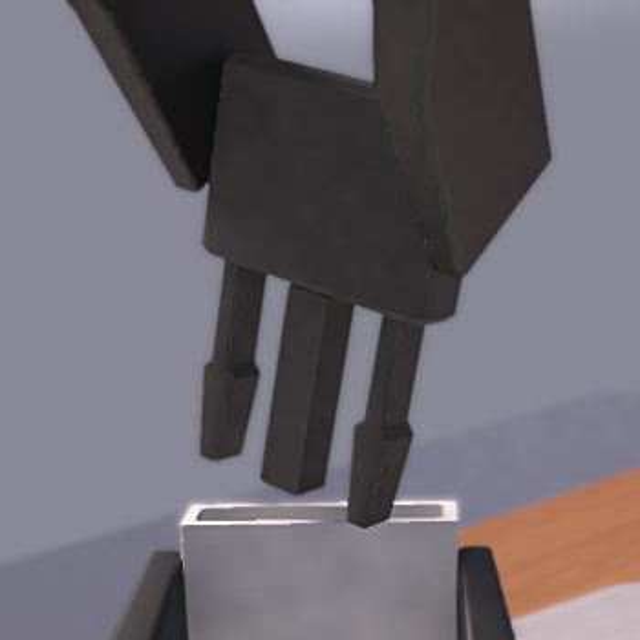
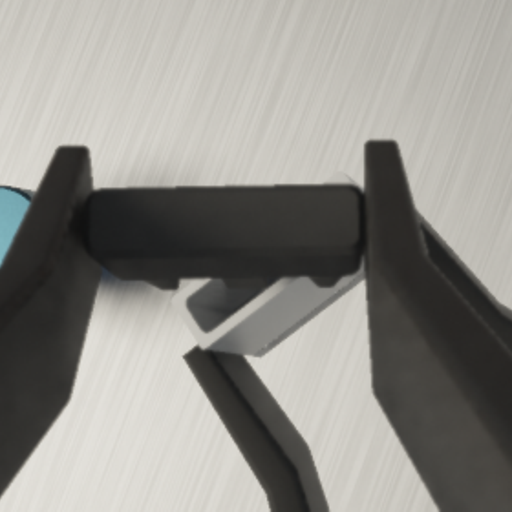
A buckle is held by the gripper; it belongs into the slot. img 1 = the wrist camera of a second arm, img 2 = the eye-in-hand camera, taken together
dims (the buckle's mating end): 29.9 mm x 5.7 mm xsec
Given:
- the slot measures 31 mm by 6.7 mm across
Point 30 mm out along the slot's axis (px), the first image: (313, 271)
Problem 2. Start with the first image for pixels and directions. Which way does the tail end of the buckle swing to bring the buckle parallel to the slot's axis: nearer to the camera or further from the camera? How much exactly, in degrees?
8° further
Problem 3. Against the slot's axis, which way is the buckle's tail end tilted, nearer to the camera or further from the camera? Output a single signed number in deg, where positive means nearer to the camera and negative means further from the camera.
8
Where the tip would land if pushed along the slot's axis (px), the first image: (292, 512)
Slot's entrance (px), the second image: (272, 259)
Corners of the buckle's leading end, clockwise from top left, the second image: (160, 253), (335, 250), (335, 287), (159, 290)
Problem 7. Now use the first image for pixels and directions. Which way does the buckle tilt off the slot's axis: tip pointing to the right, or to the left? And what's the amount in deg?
10° left
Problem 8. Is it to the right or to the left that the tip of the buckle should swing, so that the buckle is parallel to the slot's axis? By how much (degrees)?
10° right
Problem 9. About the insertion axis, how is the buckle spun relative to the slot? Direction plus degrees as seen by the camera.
CW 34°
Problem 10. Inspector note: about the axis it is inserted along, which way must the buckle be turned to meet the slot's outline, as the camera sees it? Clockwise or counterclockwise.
counterclockwise
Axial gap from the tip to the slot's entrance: 3.5 mm
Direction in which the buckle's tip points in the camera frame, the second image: [0.00, 0.30, 0.95]
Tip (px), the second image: (247, 270)
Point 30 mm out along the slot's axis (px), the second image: (214, 234)
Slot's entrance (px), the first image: (321, 512)
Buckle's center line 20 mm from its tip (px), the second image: (239, 252)
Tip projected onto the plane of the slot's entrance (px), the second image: (253, 272)
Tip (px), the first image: (291, 486)
